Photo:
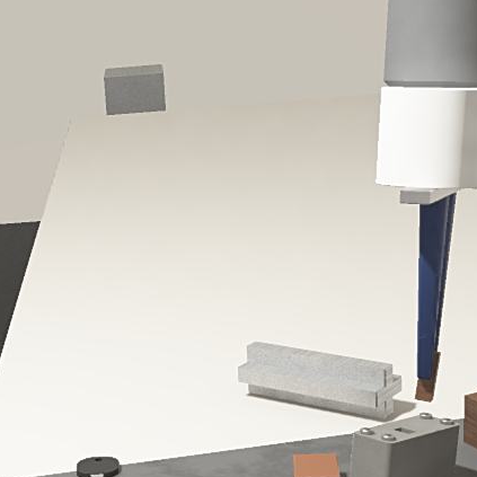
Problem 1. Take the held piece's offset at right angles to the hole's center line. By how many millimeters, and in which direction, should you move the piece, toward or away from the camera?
4.1 mm away from the camera
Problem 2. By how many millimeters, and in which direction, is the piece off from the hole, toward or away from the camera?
4.1 mm toward the camera
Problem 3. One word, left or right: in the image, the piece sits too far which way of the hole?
right
